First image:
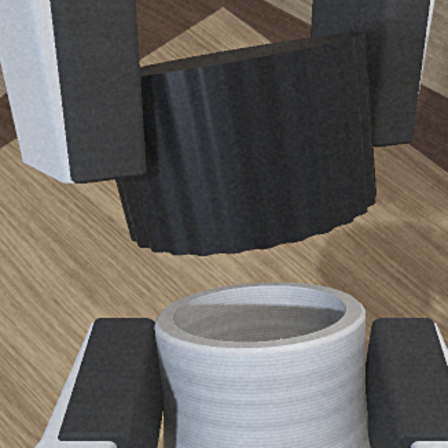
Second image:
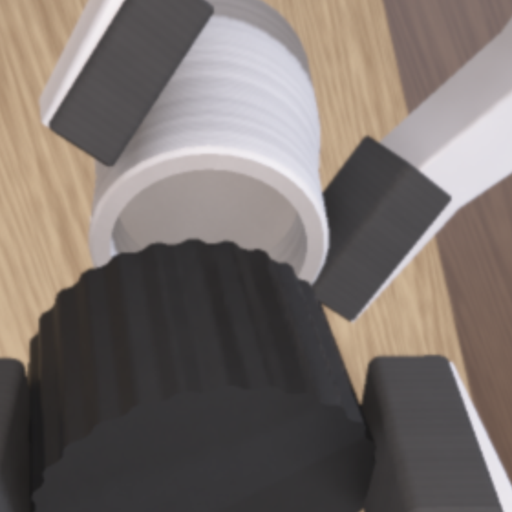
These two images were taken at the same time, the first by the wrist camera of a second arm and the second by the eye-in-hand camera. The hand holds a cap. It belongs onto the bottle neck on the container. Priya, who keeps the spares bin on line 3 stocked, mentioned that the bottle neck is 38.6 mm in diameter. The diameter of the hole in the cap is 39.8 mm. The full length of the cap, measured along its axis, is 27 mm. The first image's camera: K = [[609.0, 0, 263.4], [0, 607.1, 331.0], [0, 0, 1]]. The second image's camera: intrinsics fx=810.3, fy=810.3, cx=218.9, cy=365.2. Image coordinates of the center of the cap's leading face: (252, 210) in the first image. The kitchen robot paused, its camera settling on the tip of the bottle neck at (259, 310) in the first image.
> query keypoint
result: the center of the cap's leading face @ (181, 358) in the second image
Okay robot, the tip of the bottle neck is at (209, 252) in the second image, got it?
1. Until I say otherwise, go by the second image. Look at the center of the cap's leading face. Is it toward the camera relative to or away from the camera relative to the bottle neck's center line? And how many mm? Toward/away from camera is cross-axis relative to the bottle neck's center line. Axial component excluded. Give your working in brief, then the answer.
The second image: leading end at (181, 358), bottle neck at (209, 252)
The first image: leading end at (252, 210), bottle neck at (259, 310)
Let g be the gap along the axis, d the offset away from the second image's camera, and s the offset to the right in the second image
s ≈ -4.5 mm
In the second image it looks 16.1 mm out along the axis: 0.65 g + 0.76 d + 0.02 s = 16.1
In the first image it looks 18.7 mm out along the axis: 0.95 g + 0.26 d - 0.18 s = 18.7
Solving: g = 17.0 mm, d = 6.8 mm
Final answer: away, 6.8 mm
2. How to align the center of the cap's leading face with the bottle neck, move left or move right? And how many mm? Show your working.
Leading end at (181, 358), bottle neck at (209, 252)
Gap along the axis ≈ 17.0 mm
Pushed straight on, it lands at (181, 282)
Its miss has a component of 27.3 px left
Scale that way ≈ 6.1 px/mm
Offset = 27.3 / 6.1 = 4.5 mm
Final answer: right, 4.5 mm
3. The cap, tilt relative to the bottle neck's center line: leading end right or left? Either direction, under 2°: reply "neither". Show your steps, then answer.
Leading end at (181, 358)
20 mm back along its center line: (201, 463)
If it were straight, that would be at (179, 467)
The difference has a component of 21.7 px right
At about 7.33 px/mm, that's 21.7 / 7.33 = 3.0 mm
Its back end leans asin(3.0 / 20) = 9° that way, so its leading end points left
Final answer: left
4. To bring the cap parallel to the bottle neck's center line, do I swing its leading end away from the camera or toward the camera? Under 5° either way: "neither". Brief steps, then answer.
Leading end at (181, 358)
20 mm back along its center line: (201, 463)
If it were straight, that would be at (179, 467)
The difference has a component of 2.6 px toward the camera
At about 4.17 px/mm, that's 2.6 / 4.17 = 0.6 mm
Its back end leans asin(0.6 / 20) = 2° that way, so its leading end points away from the camera
Final answer: neither
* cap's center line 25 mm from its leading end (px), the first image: (228, 66)
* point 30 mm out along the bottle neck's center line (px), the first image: (249, 139)
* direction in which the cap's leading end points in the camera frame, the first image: [0.15, 0.88, 0.45]
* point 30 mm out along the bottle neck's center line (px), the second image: (212, 396)
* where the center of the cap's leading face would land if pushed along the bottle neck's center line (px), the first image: (257, 297)
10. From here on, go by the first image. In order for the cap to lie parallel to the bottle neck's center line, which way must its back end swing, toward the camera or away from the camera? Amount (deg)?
away, 6°
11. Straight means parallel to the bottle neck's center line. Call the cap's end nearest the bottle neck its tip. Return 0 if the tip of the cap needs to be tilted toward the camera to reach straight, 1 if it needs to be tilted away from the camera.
0
